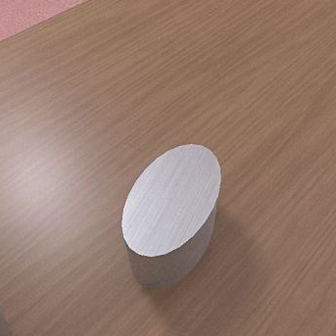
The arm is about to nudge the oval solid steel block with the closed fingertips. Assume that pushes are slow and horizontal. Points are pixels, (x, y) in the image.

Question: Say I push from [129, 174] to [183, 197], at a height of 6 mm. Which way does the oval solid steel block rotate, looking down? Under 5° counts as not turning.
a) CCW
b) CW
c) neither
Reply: b

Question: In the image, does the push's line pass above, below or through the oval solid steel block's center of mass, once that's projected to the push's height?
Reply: Above it

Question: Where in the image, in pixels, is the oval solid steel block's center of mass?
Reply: [173, 214]

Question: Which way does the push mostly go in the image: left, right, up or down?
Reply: right
